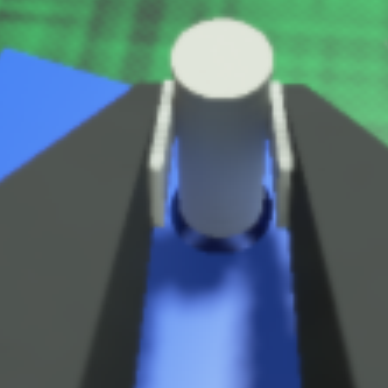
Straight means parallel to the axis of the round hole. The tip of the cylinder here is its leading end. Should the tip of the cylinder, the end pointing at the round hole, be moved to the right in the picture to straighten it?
Yes
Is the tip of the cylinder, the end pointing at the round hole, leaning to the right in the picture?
No
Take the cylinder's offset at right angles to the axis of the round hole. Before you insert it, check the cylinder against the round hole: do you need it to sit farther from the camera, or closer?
Closer
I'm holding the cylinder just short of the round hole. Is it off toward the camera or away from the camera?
It's off away from the camera.
